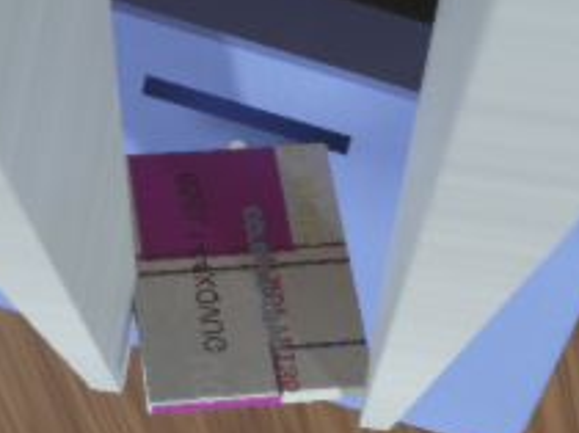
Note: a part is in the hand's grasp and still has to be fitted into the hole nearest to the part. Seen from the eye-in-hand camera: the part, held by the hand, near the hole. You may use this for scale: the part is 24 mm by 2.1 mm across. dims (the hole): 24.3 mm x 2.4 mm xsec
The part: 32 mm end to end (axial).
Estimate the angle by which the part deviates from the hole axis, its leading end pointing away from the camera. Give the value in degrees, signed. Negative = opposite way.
-20
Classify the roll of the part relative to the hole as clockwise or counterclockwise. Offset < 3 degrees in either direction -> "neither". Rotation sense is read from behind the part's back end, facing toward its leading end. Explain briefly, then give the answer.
Across its leading end, its midline runs from (113, 160) to (323, 148)
Matched to the hole, that would run from (115, 149) to (320, 158)
So it's rolled about 8° counterclockwise
Final answer: counterclockwise
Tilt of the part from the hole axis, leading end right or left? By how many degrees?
left, 23 degrees
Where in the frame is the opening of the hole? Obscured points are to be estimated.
(247, 115)
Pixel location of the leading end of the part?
(220, 154)
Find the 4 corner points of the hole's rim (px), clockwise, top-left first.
(145, 74), (352, 136), (346, 156), (141, 94)
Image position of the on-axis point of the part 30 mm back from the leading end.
(260, 384)
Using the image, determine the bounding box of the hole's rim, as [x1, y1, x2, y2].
[141, 74, 352, 156]
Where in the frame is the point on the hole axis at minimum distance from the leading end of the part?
(241, 131)
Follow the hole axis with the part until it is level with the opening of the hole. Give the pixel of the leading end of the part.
(225, 138)
